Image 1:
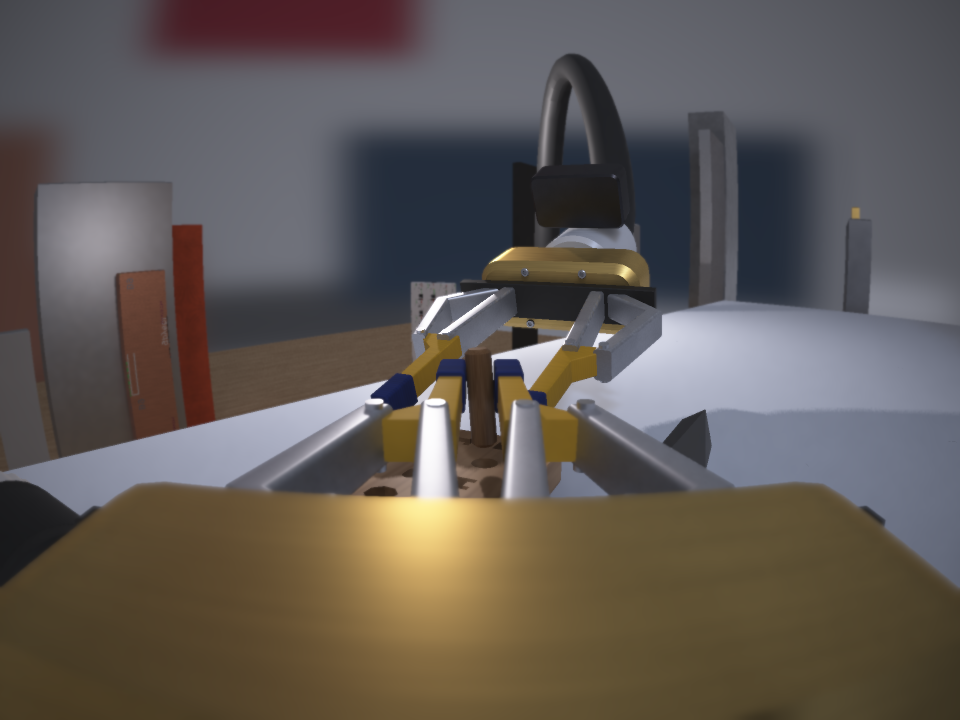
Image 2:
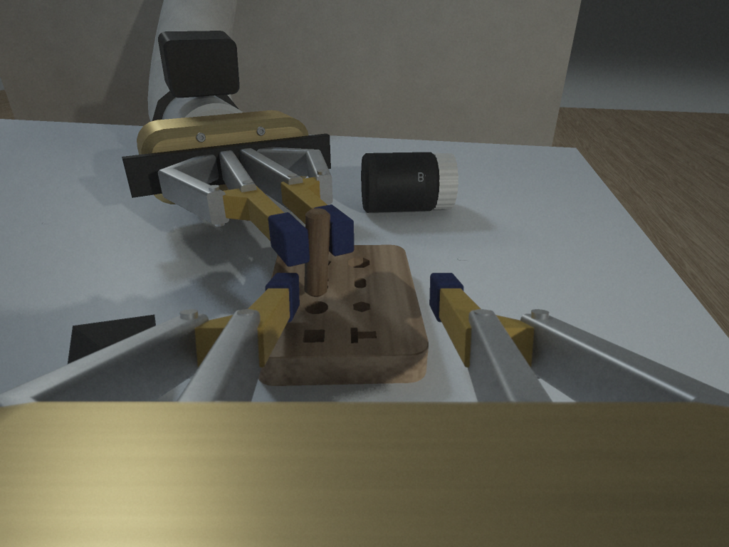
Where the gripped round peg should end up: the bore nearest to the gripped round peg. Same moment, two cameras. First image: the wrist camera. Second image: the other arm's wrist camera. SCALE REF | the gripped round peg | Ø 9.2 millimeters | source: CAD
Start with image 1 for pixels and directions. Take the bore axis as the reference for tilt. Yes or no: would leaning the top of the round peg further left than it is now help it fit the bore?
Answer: no
